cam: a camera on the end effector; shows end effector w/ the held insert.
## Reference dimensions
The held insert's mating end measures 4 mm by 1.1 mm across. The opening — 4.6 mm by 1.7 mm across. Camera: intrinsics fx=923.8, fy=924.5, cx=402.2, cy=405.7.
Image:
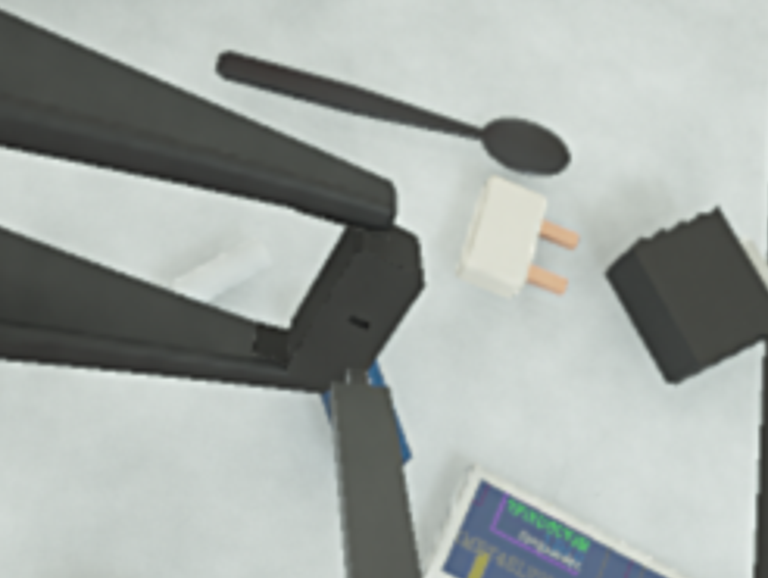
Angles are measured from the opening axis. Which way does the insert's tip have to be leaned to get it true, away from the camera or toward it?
Away
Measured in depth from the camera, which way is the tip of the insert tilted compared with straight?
Toward the camera
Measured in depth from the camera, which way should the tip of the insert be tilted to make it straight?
Away from the camera
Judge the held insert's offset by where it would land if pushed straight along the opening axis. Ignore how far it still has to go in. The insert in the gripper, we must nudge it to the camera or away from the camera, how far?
To the camera, 1 mm.
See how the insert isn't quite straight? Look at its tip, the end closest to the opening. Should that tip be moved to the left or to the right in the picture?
Right
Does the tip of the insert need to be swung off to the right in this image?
Yes.
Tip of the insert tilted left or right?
Left
